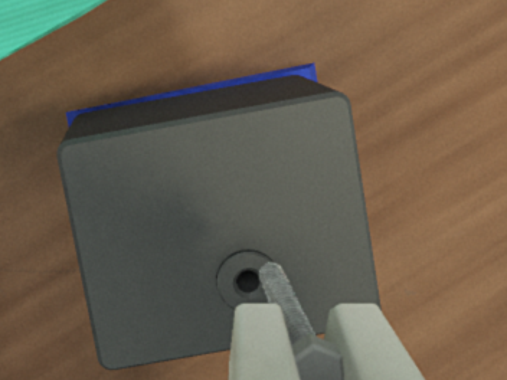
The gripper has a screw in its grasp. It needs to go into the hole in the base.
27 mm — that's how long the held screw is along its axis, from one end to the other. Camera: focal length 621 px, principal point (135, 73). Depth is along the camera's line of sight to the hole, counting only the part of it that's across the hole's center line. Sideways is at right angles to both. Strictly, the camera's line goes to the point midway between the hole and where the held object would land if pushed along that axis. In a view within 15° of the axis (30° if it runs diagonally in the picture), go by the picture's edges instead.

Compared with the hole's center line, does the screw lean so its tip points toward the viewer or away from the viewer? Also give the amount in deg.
1° away
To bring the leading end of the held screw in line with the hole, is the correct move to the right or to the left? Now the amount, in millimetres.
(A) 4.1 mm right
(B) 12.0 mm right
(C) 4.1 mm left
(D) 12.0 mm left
C
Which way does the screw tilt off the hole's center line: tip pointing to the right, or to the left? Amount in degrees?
1° right
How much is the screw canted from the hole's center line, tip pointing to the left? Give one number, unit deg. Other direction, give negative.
-1
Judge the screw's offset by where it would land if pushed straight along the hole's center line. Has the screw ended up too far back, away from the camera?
No
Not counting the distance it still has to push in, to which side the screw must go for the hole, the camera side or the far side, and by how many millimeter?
To the far side, 9.3 mm.
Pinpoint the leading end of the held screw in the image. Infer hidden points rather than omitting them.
(270, 273)
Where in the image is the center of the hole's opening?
(248, 283)
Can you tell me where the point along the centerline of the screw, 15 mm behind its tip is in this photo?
(292, 321)
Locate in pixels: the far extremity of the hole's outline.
(253, 293)
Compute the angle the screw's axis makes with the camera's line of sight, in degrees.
26
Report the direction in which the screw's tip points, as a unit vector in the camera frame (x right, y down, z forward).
[0.02, -0.10, 0.99]
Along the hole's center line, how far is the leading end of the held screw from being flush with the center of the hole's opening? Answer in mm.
18.7 mm
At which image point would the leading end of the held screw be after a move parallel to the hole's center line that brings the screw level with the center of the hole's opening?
(249, 231)
